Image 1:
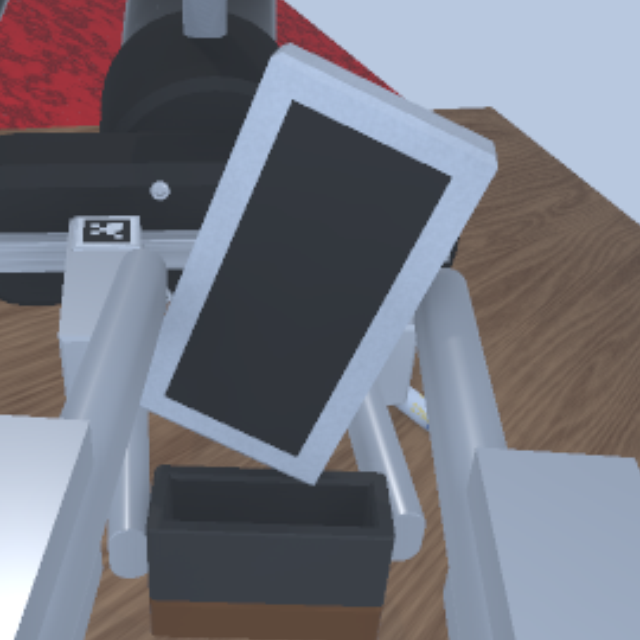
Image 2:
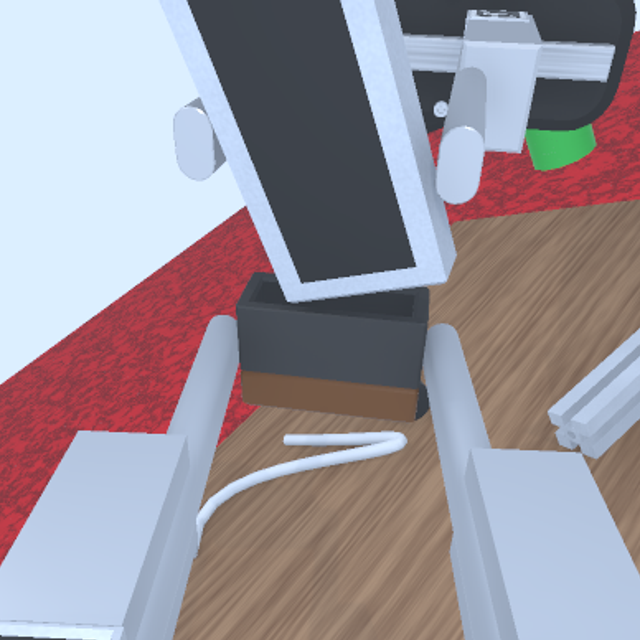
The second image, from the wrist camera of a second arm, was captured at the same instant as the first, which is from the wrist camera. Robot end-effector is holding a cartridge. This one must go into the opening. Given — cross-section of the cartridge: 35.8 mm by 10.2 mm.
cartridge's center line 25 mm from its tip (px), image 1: (280, 322)
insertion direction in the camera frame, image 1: [-0.04, 0.81, 0.58]
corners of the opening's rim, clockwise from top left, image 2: (263, 278), (415, 292), (413, 315), (252, 300)
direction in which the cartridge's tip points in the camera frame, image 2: [0.33, 0.77, 0.54]
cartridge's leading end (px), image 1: (226, 432)
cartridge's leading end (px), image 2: (370, 283)
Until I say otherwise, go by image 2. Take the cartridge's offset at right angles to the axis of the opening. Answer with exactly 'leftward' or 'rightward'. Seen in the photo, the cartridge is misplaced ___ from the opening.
rightward
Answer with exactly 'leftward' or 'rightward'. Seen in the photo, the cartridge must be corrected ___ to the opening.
leftward
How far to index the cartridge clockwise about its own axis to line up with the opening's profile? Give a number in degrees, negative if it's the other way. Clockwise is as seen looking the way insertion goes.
-11.2
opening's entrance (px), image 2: (335, 296)
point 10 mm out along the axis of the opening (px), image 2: (336, 256)
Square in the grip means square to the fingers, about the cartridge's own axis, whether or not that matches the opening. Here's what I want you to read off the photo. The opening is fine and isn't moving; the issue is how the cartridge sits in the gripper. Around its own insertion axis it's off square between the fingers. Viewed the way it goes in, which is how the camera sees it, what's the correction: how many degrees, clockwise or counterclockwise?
7.7 degrees counterclockwise
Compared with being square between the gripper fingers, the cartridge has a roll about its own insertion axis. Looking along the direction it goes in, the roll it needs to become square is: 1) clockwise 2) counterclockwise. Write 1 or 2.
2
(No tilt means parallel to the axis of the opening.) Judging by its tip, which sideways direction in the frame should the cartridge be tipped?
Left
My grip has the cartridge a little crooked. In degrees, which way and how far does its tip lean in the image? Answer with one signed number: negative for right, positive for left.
-20.4°
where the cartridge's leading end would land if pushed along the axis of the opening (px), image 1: (225, 467)
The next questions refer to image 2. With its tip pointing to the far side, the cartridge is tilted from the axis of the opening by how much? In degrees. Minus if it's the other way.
-0.2
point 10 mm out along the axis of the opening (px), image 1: (273, 456)
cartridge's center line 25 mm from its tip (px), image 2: (332, 171)
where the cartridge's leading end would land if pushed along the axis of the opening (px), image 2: (368, 317)
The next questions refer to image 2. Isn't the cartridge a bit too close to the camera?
Yes
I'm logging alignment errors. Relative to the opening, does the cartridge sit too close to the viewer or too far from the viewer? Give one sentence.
It sits too close to the viewer.
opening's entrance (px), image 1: (271, 499)
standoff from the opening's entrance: 8.4 mm
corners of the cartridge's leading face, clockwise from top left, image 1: (148, 383), (312, 459), (306, 483), (135, 405)
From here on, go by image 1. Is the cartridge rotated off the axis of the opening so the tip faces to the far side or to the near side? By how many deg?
2.0° to the near side
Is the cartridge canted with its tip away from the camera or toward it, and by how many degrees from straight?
Tip toward the camera, 2.0°
